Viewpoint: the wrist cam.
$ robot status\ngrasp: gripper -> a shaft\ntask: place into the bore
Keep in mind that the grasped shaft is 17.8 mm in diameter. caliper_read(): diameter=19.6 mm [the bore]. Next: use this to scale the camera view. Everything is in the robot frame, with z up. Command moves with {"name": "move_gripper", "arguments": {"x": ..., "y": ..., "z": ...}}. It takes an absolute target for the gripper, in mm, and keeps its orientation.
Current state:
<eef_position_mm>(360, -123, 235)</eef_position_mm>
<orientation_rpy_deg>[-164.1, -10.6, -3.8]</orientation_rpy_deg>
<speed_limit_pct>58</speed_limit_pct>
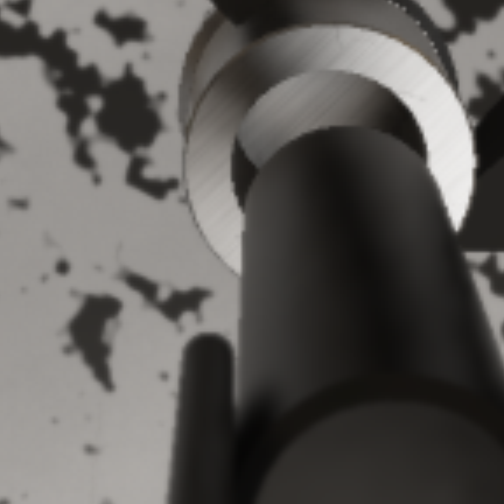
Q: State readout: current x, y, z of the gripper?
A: (360, -123, 235)
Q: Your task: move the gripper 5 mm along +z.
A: {"name": "move_gripper", "arguments": {"x": 360, "y": -123, "z": 240}}
